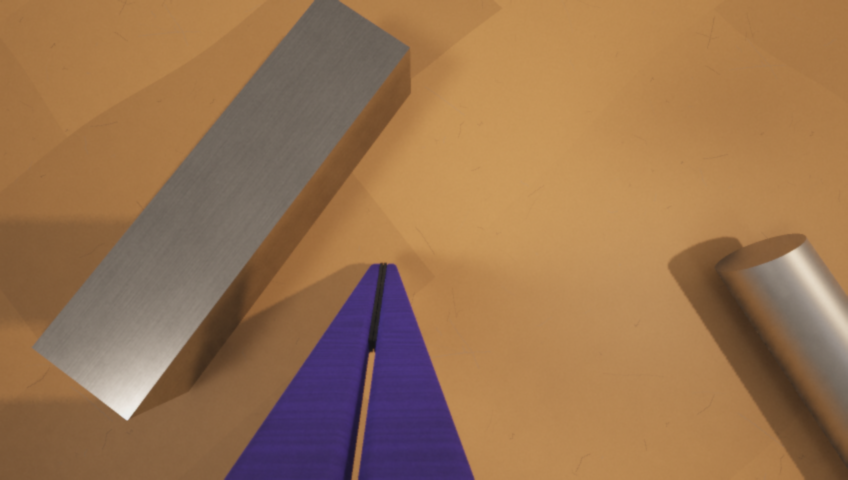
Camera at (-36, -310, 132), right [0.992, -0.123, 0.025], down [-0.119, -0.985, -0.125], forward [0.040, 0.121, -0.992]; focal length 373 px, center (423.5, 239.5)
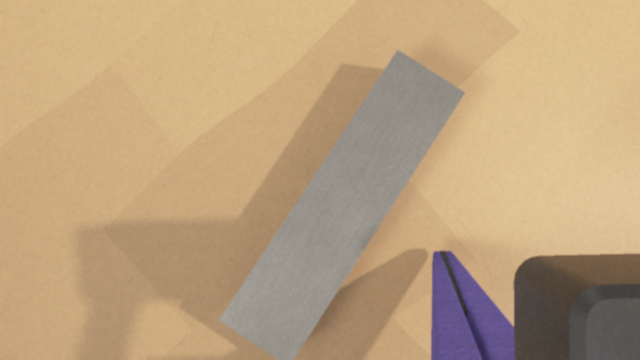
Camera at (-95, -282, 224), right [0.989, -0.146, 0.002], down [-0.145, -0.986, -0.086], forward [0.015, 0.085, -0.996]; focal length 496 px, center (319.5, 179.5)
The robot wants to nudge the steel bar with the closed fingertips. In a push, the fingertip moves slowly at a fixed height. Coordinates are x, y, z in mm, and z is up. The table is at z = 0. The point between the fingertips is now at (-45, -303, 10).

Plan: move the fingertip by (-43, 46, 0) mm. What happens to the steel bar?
It slides, and turns counterclockwise by about 20° (seen from above).
